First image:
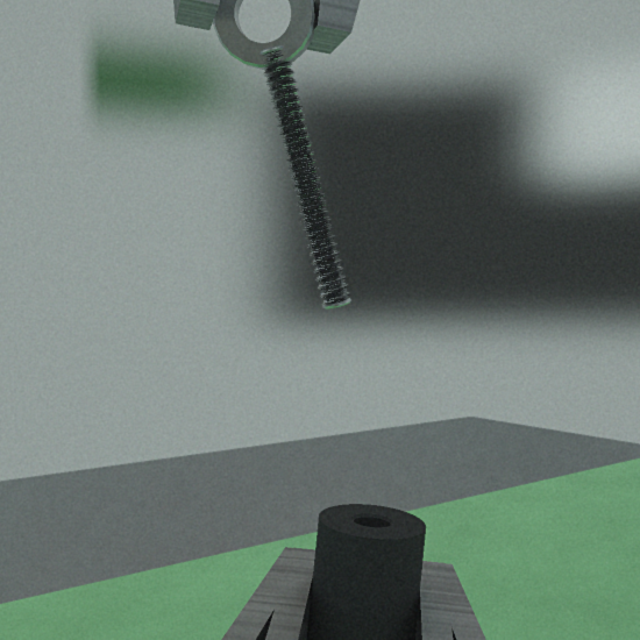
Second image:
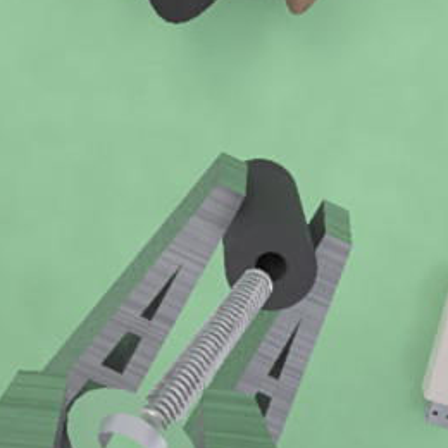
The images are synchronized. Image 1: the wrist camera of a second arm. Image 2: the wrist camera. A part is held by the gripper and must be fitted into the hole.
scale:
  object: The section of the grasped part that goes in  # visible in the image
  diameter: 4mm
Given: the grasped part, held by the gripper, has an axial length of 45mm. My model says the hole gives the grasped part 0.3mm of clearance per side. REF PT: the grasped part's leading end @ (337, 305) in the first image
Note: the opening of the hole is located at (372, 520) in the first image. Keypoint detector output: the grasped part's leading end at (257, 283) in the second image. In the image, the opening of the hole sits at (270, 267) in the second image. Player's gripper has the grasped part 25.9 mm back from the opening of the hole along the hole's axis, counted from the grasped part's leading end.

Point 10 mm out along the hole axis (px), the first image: (380, 440)
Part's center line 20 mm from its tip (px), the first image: (300, 156)
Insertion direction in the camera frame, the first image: [-0.10, 1.00, 0.01]
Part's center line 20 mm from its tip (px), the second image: (199, 360)
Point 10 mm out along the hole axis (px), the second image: (276, 299)
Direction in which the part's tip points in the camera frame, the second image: [0.41, -0.16, 0.90]
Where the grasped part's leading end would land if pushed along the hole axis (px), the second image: (246, 204)
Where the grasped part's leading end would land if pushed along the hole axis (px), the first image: (318, 498)
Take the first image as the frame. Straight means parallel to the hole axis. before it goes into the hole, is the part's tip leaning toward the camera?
no
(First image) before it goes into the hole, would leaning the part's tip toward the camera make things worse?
no
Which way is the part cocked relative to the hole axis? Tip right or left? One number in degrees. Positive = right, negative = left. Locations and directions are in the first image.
19
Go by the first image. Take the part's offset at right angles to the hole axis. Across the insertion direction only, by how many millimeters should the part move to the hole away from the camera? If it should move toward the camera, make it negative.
-7.3 mm
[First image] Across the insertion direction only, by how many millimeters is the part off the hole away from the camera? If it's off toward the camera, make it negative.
+7.3 mm
